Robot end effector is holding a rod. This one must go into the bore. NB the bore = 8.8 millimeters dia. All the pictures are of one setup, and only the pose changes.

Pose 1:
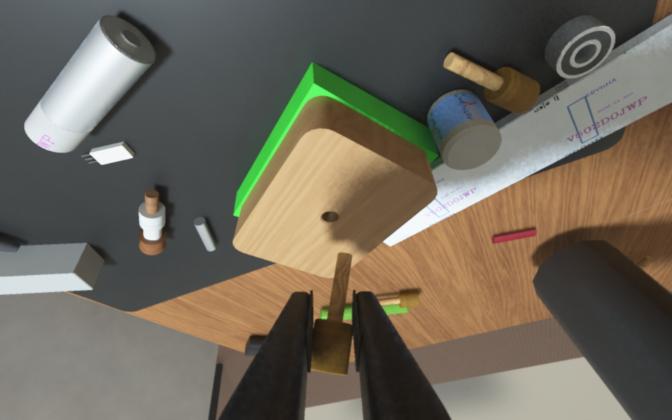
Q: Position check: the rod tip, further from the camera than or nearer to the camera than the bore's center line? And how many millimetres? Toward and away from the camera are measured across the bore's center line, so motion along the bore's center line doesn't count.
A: nearer, 0.8 mm

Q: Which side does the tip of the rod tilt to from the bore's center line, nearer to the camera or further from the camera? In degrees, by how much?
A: nearer, 18°

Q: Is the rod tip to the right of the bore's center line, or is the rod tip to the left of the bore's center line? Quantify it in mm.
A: right, 6.9 mm

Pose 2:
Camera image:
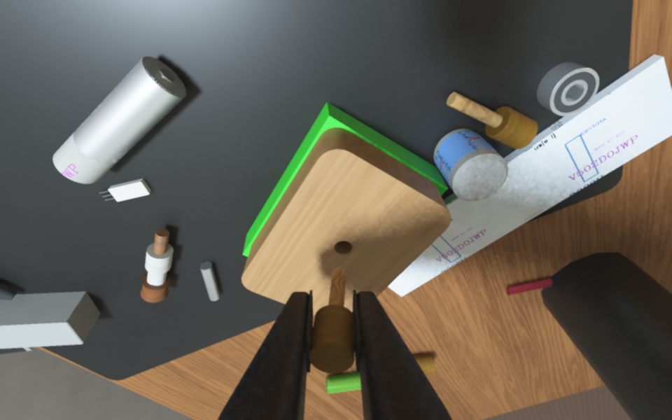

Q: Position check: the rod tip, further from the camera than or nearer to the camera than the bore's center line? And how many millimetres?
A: further, 7.9 mm

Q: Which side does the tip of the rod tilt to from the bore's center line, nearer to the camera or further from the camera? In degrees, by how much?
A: further, 7°

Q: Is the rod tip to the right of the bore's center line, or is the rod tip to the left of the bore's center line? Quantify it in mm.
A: left, 2.6 mm

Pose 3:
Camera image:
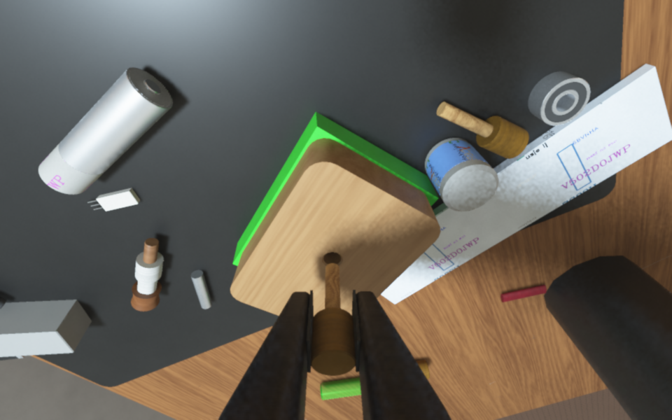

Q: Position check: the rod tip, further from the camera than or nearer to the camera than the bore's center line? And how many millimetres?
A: further, 1.9 mm

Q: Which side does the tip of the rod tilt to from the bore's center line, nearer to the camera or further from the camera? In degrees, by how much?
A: 0°

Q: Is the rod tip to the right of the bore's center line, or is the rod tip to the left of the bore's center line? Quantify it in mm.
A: left, 0.1 mm

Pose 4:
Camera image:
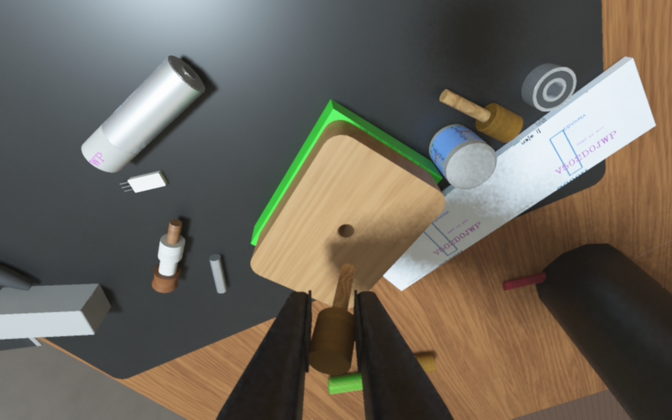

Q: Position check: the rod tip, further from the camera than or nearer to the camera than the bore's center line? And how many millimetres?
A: further, 5.8 mm

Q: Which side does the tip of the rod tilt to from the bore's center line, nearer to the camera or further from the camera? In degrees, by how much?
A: nearer, 3°

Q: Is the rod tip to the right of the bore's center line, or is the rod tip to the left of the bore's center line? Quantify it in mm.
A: left, 0.4 mm

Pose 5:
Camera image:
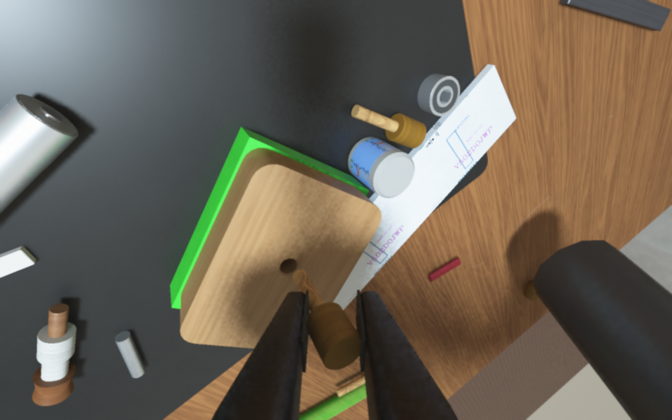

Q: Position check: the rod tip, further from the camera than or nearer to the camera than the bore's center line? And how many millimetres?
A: further, 3.6 mm

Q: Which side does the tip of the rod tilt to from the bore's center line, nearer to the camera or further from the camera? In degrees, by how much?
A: nearer, 1°

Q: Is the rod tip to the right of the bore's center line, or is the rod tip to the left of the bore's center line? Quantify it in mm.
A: right, 2.8 mm

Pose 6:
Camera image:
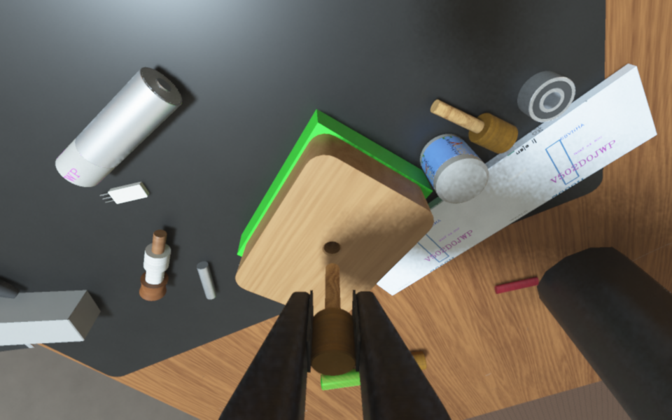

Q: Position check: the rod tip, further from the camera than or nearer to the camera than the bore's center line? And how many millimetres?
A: 0.0 mm

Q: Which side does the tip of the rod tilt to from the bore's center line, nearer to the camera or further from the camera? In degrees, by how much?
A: 0°

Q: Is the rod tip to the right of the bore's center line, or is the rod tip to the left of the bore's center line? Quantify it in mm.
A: 0.0 mm

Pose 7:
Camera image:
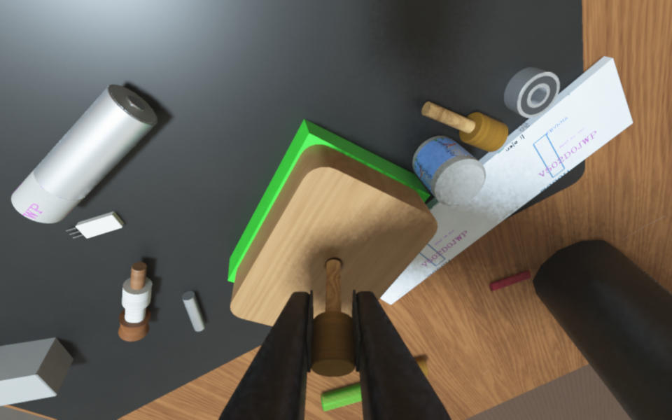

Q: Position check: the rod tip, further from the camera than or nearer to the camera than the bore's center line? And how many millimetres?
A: nearer, 2.7 mm

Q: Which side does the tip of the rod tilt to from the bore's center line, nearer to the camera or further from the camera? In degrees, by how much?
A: nearer, 8°

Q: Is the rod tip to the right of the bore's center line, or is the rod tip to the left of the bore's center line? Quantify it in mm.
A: left, 0.2 mm

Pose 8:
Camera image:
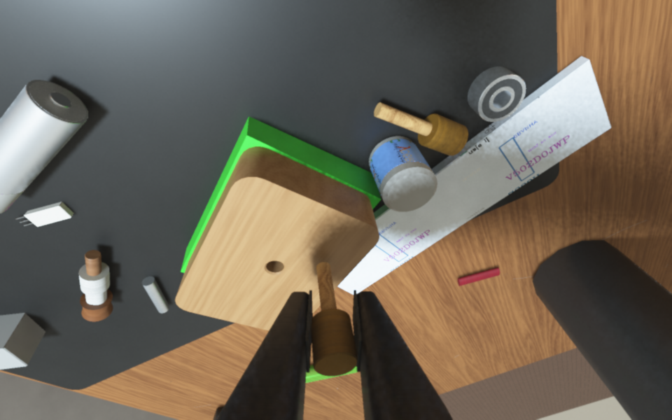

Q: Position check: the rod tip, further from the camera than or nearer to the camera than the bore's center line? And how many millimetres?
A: nearer, 3.7 mm

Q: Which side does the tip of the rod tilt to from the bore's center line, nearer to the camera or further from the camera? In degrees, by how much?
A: further, 2°

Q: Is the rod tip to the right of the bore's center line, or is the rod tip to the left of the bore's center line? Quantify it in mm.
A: right, 23.5 mm
